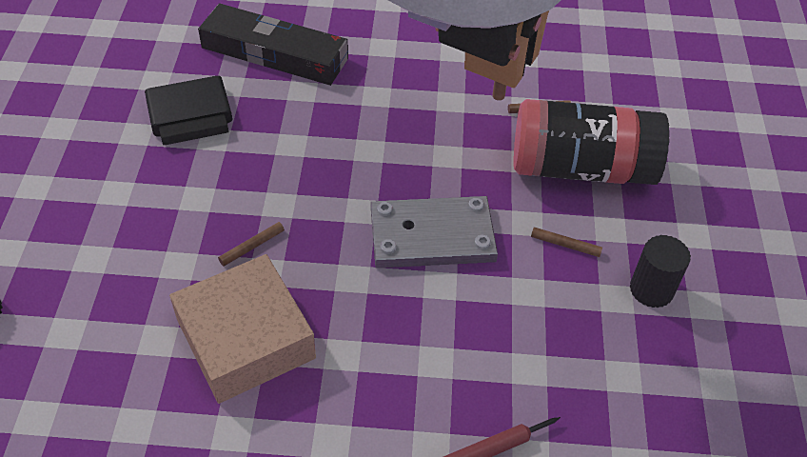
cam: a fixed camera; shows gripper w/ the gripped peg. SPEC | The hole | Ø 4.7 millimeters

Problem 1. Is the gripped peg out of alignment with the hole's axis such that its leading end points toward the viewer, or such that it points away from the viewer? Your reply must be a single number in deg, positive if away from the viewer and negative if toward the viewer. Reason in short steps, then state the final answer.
If it were straight, the gripped peg would be seen about 47° from end-on
It's seen about 37° from end-on
Its top leans 47 - 37 = 10° toward the viewer, so its leading end points away from the viewer
Answer: +10
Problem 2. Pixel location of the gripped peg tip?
[498, 95]
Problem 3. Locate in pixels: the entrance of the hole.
[408, 224]
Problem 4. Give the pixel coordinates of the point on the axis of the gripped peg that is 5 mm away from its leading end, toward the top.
[500, 86]
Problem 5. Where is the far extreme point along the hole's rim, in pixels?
[409, 219]
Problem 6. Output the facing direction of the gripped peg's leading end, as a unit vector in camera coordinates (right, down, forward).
[0.00, 0.48, 0.88]
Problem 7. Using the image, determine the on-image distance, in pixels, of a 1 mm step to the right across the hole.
2.4
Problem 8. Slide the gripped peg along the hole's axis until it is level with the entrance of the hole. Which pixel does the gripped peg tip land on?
[478, 231]
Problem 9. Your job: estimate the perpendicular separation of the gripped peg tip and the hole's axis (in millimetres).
28.7
